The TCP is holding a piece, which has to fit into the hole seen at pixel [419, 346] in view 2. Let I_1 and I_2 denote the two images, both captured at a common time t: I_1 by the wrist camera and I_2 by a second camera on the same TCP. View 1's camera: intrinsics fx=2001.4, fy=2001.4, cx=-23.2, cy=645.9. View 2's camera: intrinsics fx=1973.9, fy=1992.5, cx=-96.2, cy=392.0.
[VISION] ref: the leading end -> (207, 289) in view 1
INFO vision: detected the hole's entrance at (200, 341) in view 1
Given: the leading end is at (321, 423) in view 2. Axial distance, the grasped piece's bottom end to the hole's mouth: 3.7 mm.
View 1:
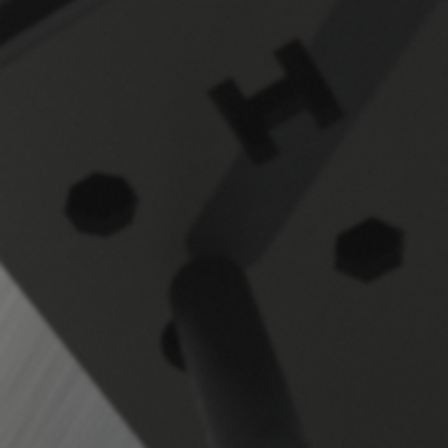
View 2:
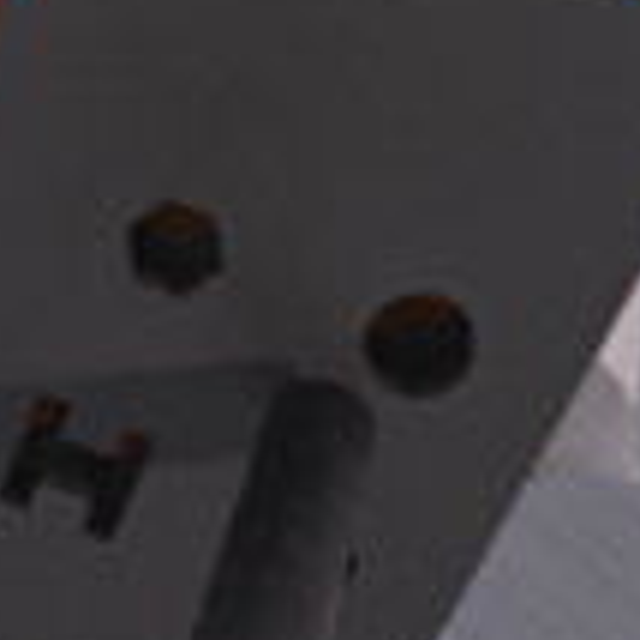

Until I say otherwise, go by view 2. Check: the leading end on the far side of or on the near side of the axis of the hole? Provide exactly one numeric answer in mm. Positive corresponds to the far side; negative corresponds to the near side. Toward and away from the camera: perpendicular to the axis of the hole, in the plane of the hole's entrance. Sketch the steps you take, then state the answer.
View 2: leading end at (321, 423), hole at (419, 346)
View 1: leading end at (207, 289), hole at (200, 341)
Let g be the gap along the axis, d the offset away from view 2's camera, and s the offset to the right in view 2
s ≈ -8.7 mm
In view 2 it looks 4.2 mm out along the axis: 0.38 g + 0.92 d + 0.06 s = 4.2
In view 1 it looks -5.4 mm out along the axis: 0.58 g - 0.44 d + 0.69 s = -5.4
Solving: g = 3.8 mm, d = 3.6 mm
Answer: 3.6

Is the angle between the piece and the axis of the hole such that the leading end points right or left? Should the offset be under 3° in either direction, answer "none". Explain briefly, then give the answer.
Leading end at (321, 423)
20 mm back along its center line: (284, 551)
If it were straight, that would be at (334, 536)
The difference has a component of 52.2 px left
At about 14.05 px/mm, that's 52.2 / 14.05 = 3.7 mm
Its tail end leans asin(3.7 / 20) = 11° that way, so its leading end points right
Answer: right

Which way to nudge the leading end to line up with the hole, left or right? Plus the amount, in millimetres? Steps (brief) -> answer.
Leading end at (321, 423), hole at (419, 346)
Gap along the axis ≈ 3.7 mm
Pushed straight in, it lands at (319, 404)
Its miss has a component of 108.3 px left
Scale that way ≈ 12.51 px/mm
Offset = 108.3 / 12.51 = 8.7 mm
Answer: right, 8.7 mm

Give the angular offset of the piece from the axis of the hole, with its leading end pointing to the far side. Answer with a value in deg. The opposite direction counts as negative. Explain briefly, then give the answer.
Leading end at (321, 423)
20 mm back along its center line: (284, 551)
If it were straight, that would be at (334, 536)
The difference has a component of 9.8 px to the far side
At about 12.47 px/mm, that's 9.8 / 12.47 = 0.8 mm
Its tail end leans asin(0.8 / 20) = 2° that way, so its leading end points to the near side
Answer: -2
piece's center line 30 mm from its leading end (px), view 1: (247, 411)
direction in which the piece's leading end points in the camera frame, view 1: [-0.03, -0.54, 0.84]
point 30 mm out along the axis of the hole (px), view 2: (460, 511)
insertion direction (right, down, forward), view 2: [0.14, -0.39, 0.91]
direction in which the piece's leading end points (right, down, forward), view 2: [0.31, -0.45, 0.84]
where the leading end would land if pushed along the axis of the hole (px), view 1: (205, 271)

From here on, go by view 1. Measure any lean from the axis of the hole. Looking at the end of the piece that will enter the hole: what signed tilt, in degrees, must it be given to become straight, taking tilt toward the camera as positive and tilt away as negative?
10°

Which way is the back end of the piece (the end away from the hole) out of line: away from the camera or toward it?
Toward it

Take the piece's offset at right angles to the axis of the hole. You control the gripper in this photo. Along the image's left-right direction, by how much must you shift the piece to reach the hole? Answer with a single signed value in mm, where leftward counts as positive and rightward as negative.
+1.7 mm

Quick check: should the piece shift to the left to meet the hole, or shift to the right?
It should shift to the left.
